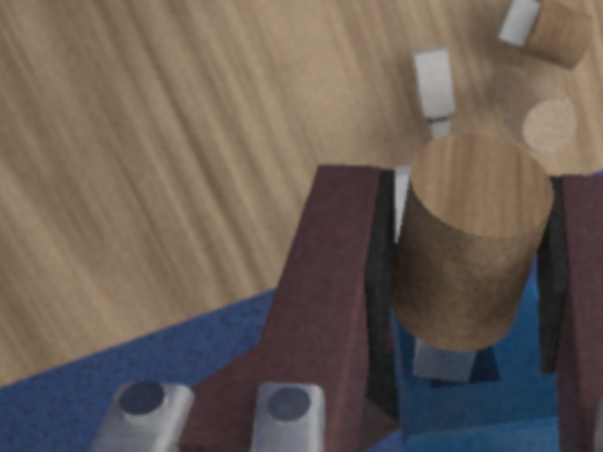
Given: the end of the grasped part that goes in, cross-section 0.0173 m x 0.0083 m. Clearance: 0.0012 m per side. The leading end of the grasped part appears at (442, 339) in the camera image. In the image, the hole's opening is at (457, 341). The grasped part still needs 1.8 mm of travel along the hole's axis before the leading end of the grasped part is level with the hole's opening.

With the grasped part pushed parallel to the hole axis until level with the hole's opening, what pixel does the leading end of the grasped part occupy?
(442, 347)
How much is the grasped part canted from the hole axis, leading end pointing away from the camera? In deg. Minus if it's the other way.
7
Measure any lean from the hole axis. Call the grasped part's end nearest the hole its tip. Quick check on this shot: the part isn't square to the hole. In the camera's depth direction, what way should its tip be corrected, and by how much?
Toward the camera, 7°
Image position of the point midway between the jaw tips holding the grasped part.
(468, 215)
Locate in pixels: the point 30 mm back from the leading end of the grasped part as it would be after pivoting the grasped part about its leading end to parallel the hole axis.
(433, 177)
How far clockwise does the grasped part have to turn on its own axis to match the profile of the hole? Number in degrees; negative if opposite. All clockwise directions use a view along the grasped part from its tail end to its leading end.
-9
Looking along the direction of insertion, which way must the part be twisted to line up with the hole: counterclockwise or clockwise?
counterclockwise
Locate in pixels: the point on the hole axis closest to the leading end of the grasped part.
(457, 332)
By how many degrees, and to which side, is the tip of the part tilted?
12° to the left
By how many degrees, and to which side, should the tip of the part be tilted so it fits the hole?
12° to the right
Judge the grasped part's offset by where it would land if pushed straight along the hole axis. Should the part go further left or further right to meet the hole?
right
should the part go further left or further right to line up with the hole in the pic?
further right
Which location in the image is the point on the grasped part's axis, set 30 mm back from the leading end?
(479, 195)
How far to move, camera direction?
1.3 mm away from the camera.
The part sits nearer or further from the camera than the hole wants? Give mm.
Nearer, 1.3 mm.
